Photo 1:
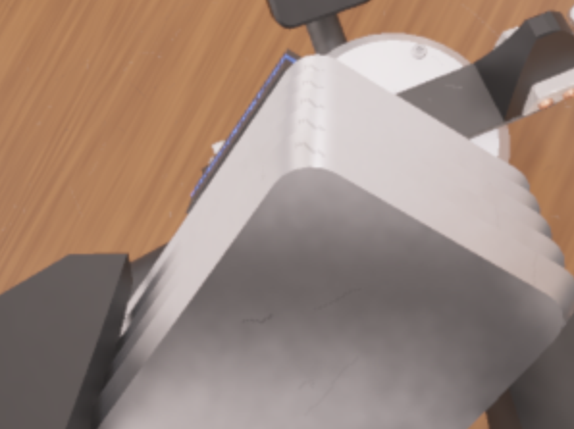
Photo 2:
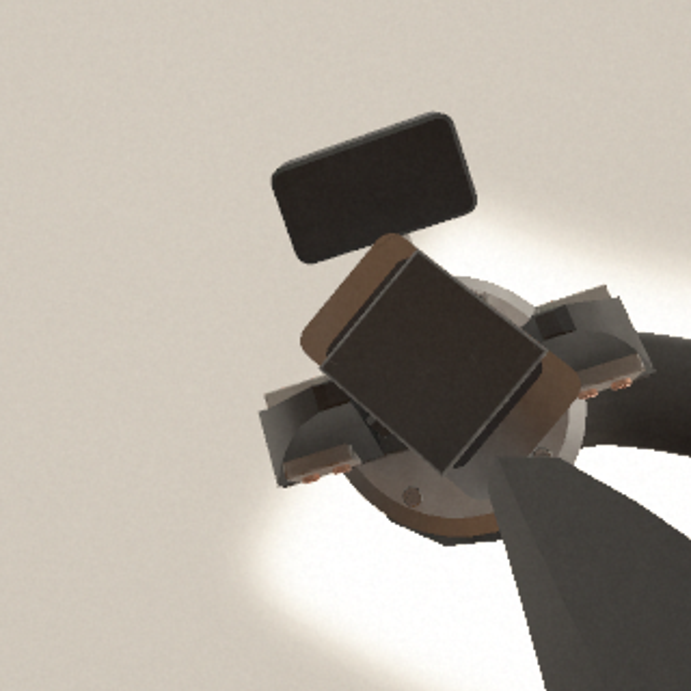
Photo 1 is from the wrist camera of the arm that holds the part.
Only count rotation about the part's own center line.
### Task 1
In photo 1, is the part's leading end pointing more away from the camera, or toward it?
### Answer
Away
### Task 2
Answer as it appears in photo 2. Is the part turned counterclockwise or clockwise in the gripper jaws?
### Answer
Counterclockwise
